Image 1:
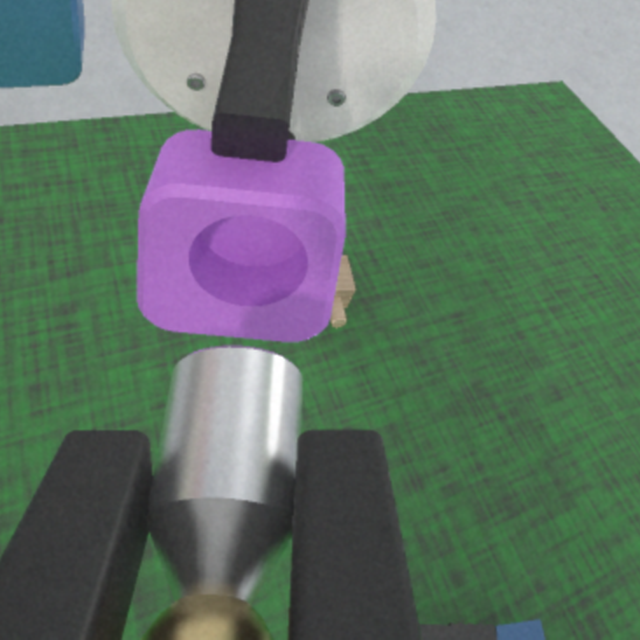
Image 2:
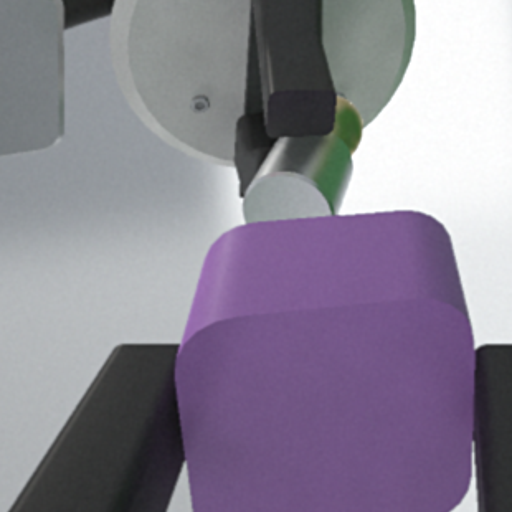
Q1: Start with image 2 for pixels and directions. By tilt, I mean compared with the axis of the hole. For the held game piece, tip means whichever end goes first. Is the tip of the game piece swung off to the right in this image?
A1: No.

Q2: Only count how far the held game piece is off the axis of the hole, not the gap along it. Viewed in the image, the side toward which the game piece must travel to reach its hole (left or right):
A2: Right

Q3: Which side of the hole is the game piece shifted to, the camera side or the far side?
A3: The far side, 2 mm.

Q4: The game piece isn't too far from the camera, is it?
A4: Yes, it is.
